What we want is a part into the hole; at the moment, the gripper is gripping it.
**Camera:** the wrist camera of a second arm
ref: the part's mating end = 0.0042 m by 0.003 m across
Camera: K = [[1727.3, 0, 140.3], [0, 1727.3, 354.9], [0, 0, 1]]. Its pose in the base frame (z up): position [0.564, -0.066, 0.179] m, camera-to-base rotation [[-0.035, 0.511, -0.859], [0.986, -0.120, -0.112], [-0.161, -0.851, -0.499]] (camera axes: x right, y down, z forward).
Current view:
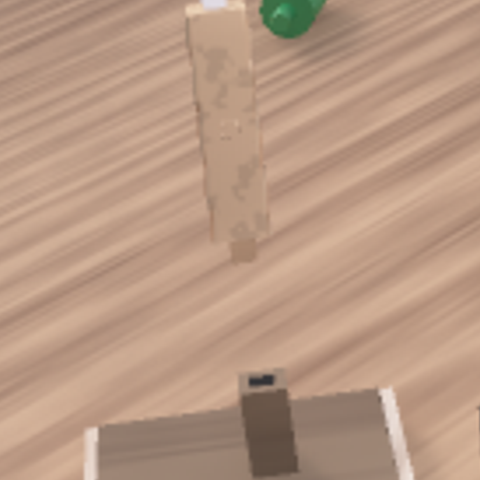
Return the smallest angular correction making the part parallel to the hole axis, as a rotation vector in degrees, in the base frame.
[1, 9, 0]
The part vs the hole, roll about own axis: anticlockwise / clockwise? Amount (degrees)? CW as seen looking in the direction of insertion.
Can't tell exactly from this view: probably between 20° clockwise and 42° anticlockwise. A closer look or another angle would help.
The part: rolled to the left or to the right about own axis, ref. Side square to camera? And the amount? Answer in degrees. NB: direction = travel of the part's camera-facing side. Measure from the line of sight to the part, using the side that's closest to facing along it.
Unclear from this view: somewhere between 55° left and 7° right. A closer look or another angle would help.
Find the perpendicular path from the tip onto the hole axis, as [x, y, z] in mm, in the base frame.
[-1.7, -0.2, 0.0]
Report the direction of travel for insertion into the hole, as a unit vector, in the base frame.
[0.00, 0.00, -1.00]
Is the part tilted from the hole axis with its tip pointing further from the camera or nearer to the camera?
nearer
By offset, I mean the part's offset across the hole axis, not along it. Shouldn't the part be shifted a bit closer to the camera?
No
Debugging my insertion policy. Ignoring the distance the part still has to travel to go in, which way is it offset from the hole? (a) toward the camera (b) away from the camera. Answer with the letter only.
a
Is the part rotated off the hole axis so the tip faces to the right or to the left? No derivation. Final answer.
left
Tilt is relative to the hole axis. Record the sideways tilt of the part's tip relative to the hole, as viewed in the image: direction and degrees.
Left, 2°
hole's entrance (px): [262, 380]
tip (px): [244, 259]
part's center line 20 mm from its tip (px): [230, 139]
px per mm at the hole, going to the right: 5.9
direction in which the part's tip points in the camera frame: [0.13, 0.92, 0.36]
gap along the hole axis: 24.1 mm
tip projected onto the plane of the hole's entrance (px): [263, 386]
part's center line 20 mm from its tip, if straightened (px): [227, 146]
